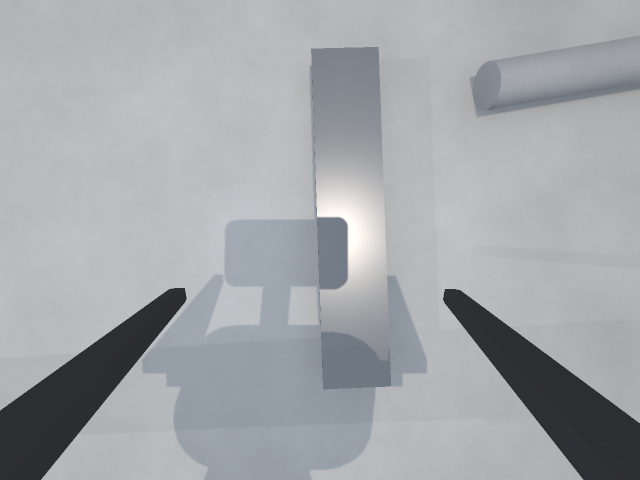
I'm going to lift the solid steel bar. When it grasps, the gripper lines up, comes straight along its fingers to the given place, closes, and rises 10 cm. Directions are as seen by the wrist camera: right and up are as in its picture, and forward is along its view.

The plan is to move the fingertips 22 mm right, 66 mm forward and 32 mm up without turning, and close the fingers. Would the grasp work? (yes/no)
yes
